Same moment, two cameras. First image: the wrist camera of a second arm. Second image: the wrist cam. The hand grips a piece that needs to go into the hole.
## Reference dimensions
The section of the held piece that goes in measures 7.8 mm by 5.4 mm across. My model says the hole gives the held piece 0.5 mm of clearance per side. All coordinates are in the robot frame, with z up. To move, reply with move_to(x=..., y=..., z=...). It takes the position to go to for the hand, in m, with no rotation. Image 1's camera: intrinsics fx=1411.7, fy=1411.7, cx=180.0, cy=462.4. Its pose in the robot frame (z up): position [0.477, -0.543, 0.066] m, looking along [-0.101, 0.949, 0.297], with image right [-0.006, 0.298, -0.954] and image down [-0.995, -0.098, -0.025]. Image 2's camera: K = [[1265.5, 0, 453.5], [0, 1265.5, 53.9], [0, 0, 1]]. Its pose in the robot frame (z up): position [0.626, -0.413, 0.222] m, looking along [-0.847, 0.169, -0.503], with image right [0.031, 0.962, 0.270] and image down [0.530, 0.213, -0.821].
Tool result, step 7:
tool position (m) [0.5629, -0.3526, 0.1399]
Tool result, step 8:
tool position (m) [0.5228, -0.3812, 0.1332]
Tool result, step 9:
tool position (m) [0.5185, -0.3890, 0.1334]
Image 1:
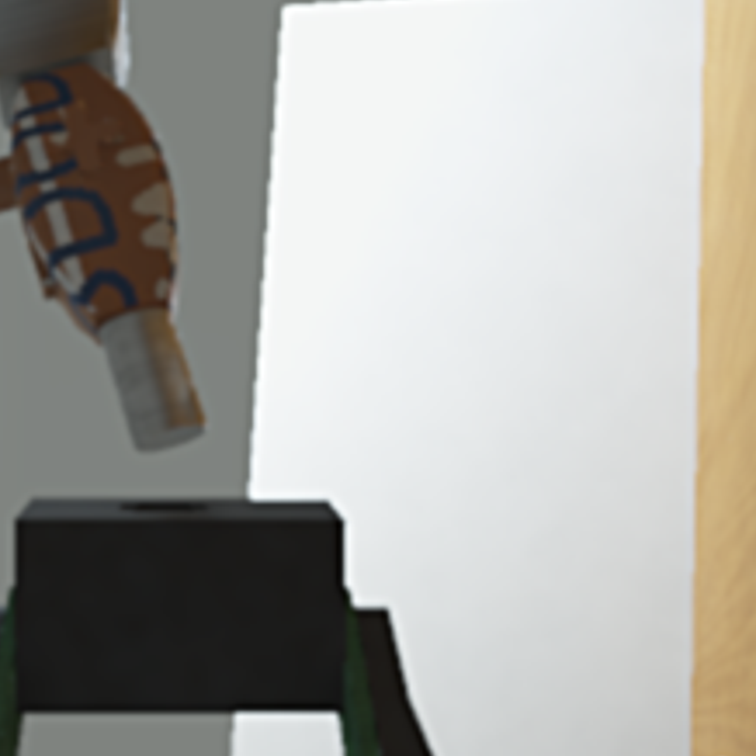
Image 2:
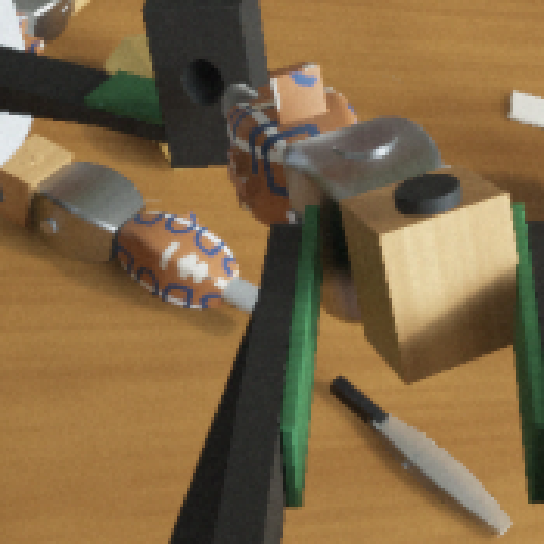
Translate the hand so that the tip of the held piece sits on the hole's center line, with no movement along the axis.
move_to(x=0.5185, y=-0.3952, z=0.1323)

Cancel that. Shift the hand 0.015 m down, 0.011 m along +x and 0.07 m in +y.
move_to(x=0.5295, y=-0.3190, z=0.1184)

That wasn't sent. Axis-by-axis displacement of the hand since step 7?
[-0.0444, -0.0364, -0.0065]
